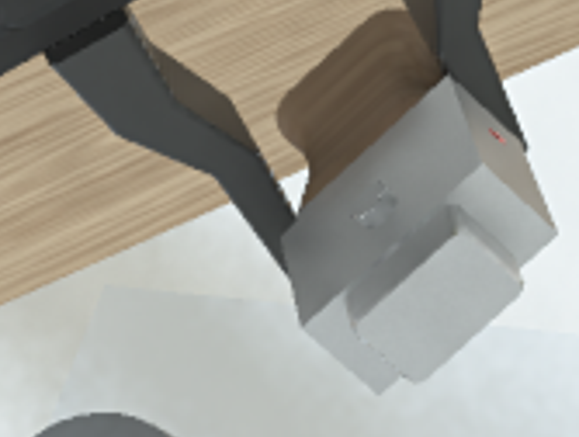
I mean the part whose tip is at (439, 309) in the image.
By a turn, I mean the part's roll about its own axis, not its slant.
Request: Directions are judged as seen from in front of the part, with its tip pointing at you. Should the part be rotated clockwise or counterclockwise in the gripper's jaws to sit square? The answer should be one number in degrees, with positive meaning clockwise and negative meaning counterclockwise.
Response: +17
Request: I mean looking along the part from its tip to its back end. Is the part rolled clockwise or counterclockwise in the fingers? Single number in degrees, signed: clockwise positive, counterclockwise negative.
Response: -17
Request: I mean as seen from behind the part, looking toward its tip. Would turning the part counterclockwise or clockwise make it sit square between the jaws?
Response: Counterclockwise
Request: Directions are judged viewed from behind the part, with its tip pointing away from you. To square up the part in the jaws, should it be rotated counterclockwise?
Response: Yes
